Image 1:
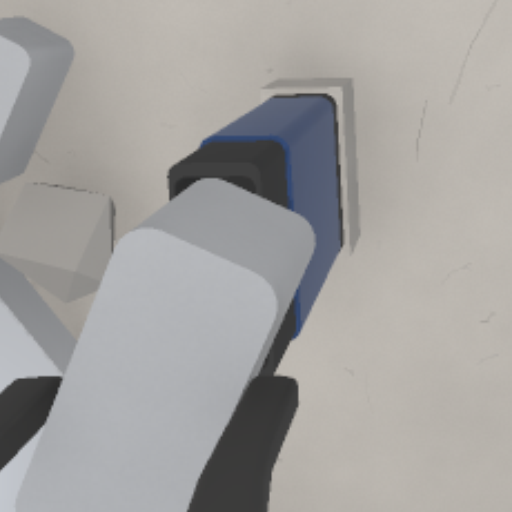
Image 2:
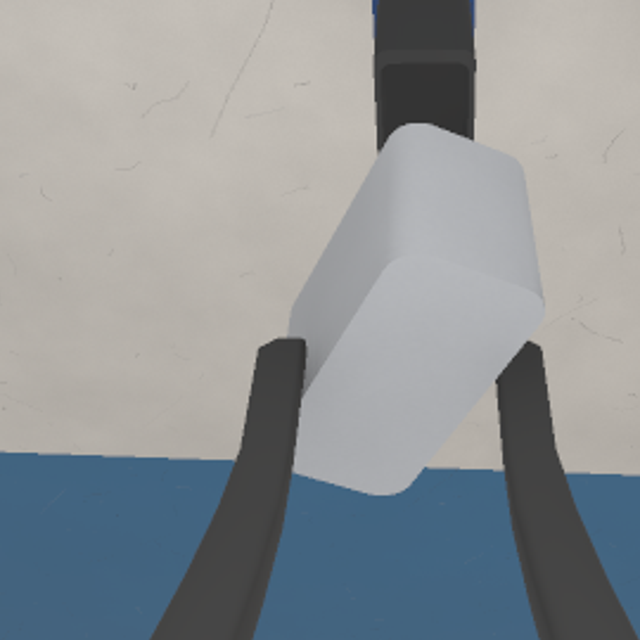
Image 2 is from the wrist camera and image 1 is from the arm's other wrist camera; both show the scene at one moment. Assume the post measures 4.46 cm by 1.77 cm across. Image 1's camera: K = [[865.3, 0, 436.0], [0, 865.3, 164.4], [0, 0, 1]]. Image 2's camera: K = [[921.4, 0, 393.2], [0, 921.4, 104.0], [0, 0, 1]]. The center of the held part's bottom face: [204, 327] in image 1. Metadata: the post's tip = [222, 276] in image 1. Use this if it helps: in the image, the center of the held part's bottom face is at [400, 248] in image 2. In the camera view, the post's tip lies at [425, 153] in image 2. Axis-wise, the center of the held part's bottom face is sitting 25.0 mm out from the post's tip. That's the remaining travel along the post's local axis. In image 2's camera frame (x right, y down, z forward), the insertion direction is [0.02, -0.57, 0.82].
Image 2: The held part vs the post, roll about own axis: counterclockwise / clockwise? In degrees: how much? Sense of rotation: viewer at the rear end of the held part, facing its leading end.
Clockwise, 26.3°
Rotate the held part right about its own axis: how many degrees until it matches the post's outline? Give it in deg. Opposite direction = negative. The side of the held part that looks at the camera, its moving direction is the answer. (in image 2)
-26.3
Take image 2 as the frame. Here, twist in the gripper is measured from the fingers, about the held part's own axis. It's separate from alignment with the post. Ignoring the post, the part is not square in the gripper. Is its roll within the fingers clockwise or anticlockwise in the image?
Clockwise
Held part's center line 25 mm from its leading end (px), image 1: [148, 401]
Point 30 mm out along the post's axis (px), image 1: [168, 340]
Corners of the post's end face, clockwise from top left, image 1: [166, 163], [259, 161], [275, 382], [187, 383]
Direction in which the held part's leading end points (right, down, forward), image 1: [0.04, -0.22, 0.98]
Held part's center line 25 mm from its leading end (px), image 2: [398, 373]
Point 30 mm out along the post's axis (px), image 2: [427, 270]
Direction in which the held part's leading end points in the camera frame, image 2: [0.02, -0.57, 0.82]
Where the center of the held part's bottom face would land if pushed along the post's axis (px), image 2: [402, 153]
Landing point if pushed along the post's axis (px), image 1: [244, 275]
